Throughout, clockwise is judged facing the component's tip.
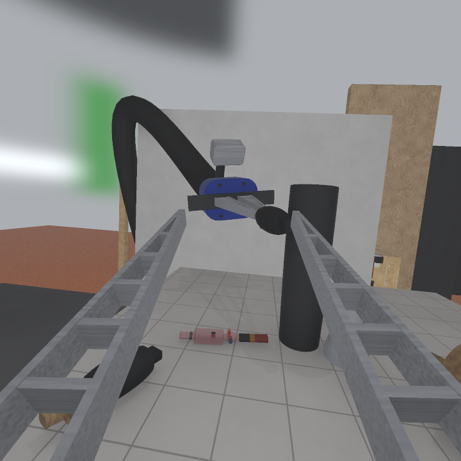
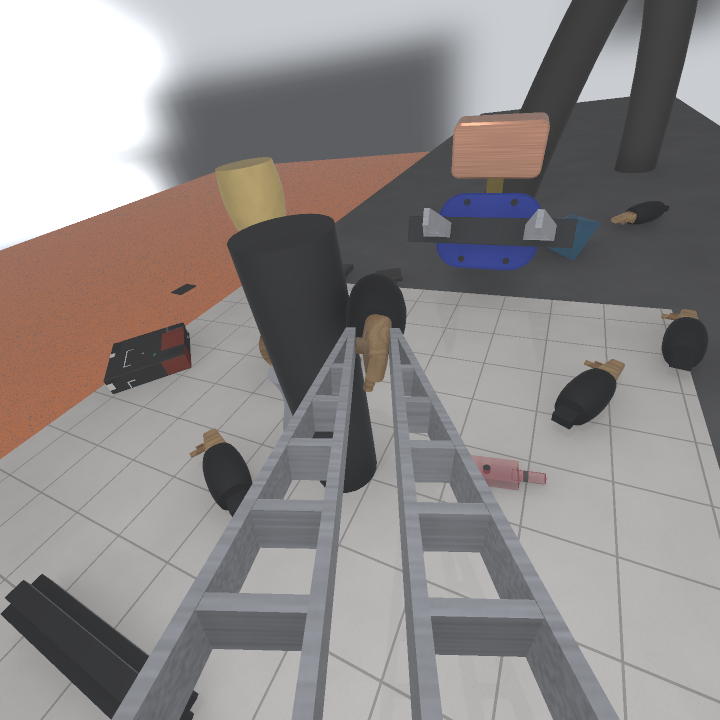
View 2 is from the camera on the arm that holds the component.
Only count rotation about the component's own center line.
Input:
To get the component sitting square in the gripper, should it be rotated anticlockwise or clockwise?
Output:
clockwise
